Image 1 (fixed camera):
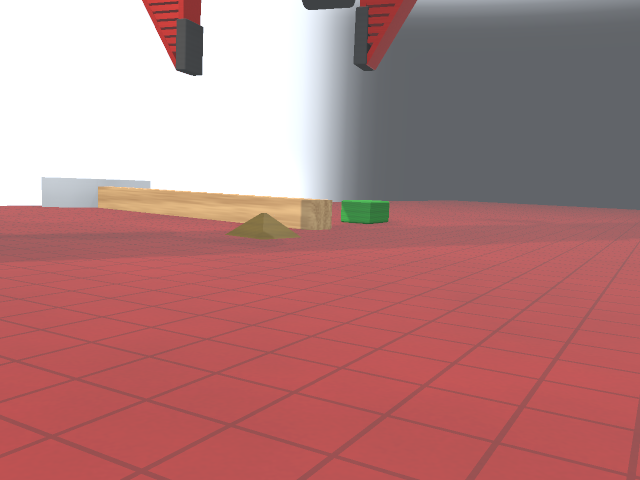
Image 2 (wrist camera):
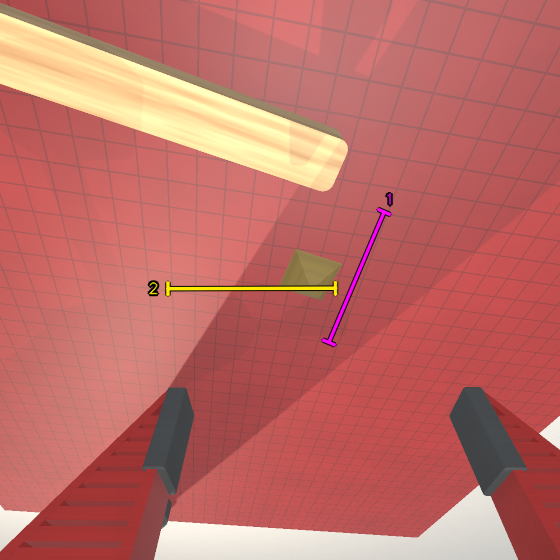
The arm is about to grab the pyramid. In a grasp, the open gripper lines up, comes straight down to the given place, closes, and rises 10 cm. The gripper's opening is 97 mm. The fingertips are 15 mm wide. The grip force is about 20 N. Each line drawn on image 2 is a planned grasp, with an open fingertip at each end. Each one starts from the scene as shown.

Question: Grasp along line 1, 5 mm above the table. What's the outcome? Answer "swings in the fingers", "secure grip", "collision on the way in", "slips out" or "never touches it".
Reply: never touches it

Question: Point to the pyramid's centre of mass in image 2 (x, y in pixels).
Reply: [309, 279]

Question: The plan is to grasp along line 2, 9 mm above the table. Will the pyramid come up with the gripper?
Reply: No
